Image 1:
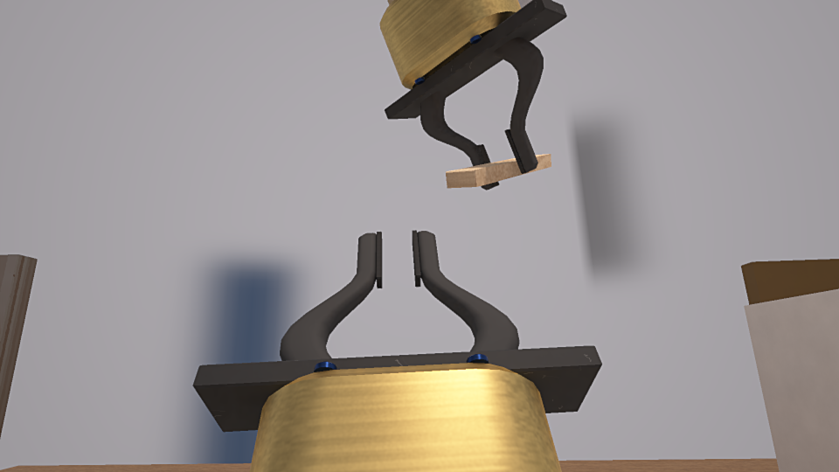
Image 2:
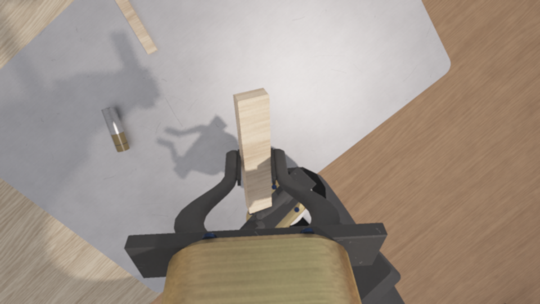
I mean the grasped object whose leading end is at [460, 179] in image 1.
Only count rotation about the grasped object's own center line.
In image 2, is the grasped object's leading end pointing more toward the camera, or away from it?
Away
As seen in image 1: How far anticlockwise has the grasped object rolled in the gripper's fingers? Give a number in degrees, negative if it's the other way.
-19
